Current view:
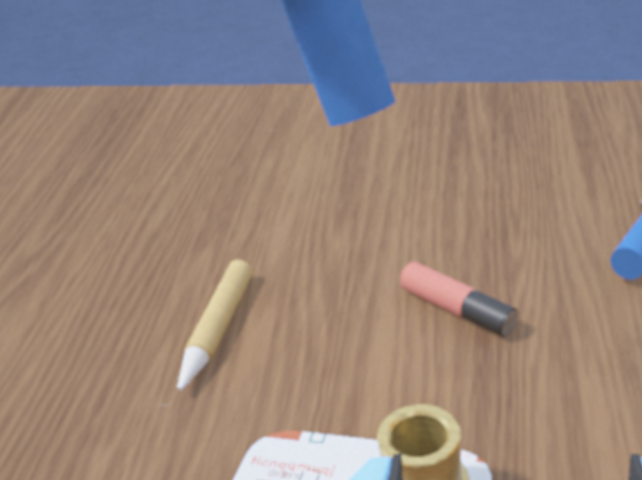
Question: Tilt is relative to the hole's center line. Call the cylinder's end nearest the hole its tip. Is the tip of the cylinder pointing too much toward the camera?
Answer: Yes
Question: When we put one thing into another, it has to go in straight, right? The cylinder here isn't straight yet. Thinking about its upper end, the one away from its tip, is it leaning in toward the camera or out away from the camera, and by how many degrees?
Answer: Out away from the camera, 16 degrees.
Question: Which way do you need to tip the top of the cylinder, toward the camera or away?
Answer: toward
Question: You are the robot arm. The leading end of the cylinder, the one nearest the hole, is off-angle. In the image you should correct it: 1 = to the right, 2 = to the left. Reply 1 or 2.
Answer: 2
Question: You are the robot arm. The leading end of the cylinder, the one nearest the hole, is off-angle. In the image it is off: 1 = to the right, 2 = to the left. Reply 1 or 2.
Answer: 1
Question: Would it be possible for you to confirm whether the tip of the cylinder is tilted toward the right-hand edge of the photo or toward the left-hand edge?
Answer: It is tilted toward the right-hand edge.
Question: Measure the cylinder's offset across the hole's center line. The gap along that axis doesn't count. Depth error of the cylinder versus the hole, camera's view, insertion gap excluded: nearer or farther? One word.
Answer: farther
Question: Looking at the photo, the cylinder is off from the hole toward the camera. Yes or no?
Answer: No
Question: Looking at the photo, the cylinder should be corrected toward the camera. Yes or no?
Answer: Yes
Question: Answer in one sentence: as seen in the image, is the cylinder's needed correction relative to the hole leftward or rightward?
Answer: Its needed correction is rightward.
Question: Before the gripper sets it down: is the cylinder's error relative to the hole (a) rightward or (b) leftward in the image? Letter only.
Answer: b
